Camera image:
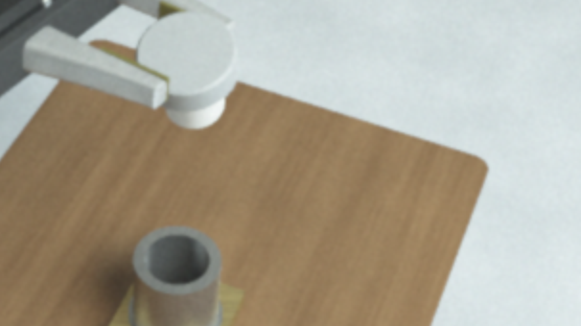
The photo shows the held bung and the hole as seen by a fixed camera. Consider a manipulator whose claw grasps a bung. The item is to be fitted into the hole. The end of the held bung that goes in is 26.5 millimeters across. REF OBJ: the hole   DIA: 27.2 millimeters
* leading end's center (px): (194,103)
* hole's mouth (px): (177,259)
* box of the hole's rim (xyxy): [144, 234, 209, 285]
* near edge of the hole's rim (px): (176,285)
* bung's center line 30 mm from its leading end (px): (186,57)
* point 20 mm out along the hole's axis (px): (178,226)
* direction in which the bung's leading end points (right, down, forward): [0.11, 0.64, 0.76]
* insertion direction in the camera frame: [-0.02, 0.80, 0.60]
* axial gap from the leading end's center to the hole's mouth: 92 mm
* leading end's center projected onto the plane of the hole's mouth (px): (187,265)
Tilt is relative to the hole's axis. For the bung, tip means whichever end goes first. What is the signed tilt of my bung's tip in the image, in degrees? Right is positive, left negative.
7°
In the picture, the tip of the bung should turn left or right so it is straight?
left
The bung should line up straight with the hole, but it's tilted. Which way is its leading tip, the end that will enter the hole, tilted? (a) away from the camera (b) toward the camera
a
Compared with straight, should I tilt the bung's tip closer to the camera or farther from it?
Closer to the camera.
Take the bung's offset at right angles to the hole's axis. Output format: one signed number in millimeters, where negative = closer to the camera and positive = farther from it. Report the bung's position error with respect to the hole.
-3
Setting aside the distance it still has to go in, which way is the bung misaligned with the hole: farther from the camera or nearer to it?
Nearer
